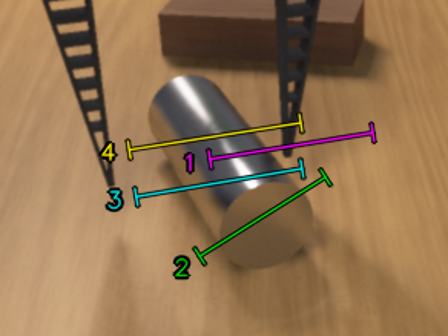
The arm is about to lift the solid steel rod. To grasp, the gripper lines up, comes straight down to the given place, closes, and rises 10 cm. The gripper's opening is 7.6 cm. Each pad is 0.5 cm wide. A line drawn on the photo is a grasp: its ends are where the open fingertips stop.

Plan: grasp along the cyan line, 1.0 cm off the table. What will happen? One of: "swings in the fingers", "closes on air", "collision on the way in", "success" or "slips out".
success
